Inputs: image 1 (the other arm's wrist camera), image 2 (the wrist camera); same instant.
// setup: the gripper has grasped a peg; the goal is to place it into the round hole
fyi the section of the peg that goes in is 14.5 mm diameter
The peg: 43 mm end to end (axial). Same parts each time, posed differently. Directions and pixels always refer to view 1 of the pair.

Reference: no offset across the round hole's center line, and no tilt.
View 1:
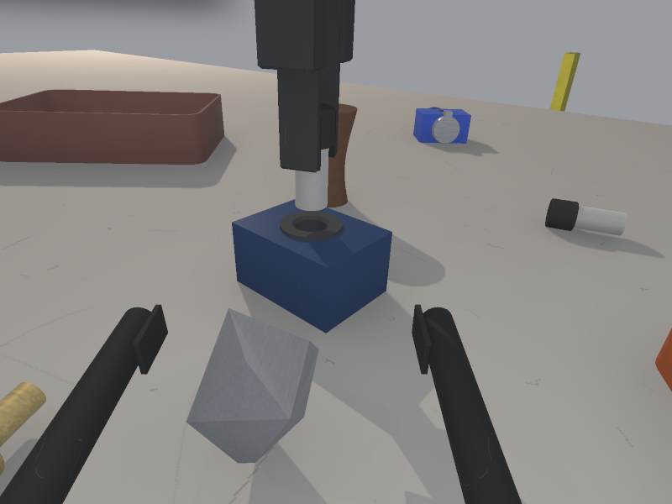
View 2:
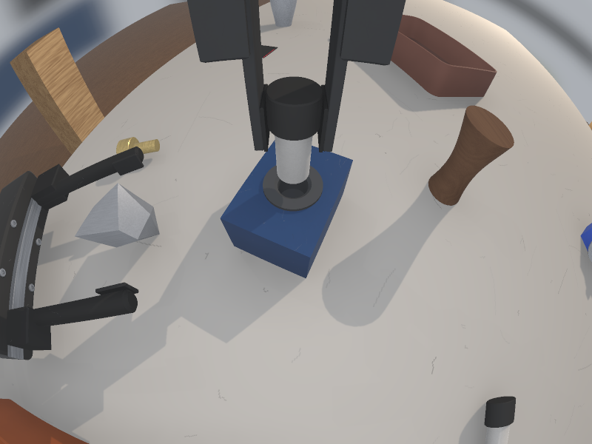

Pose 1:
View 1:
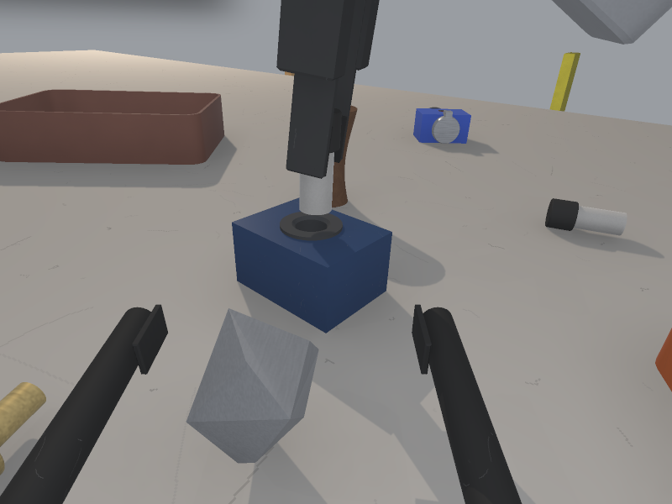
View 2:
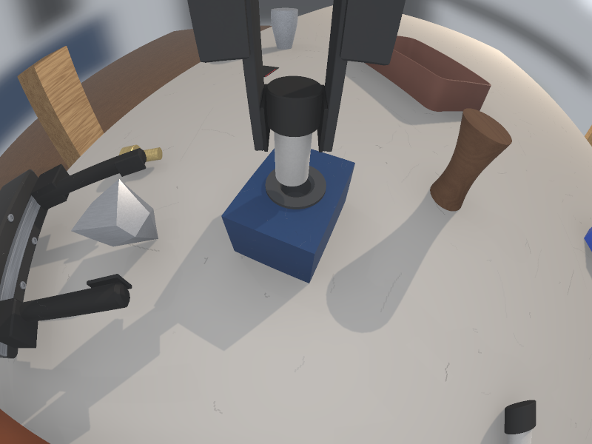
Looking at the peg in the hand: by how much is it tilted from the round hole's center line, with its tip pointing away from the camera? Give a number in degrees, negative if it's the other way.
-1

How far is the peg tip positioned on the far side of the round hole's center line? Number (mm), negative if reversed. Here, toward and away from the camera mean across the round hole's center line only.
-2.6

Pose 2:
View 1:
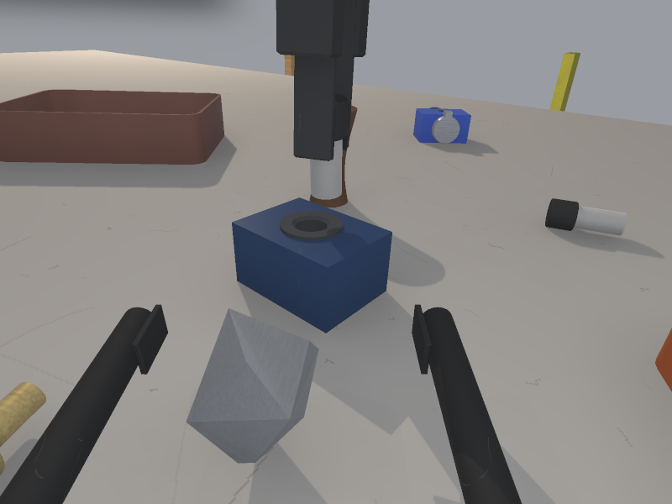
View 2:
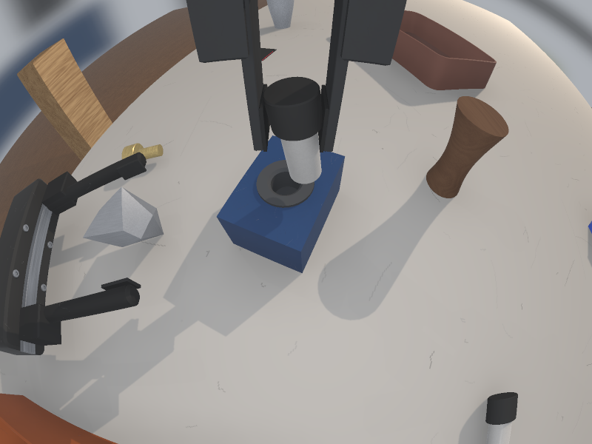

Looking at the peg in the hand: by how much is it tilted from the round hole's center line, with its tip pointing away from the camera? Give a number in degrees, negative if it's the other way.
5

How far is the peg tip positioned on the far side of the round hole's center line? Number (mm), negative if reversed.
8.4
